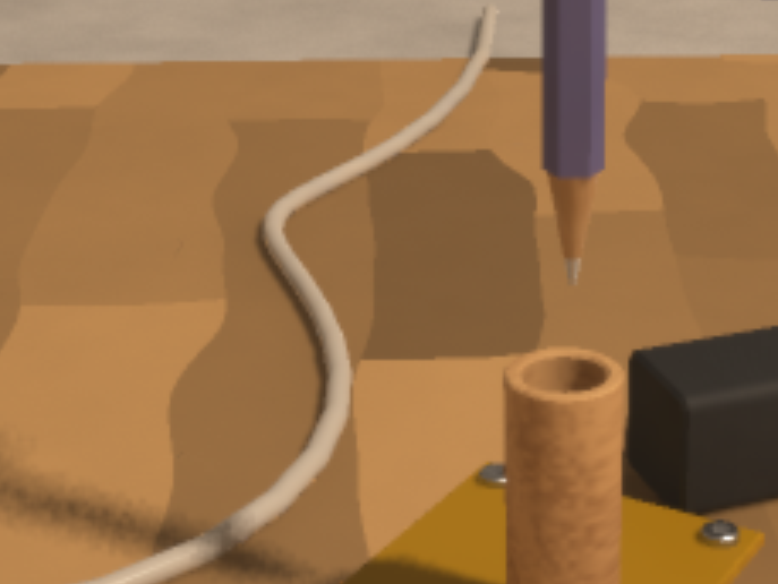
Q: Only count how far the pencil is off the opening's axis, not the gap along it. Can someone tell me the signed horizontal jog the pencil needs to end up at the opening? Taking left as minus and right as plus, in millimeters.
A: -1.1 mm
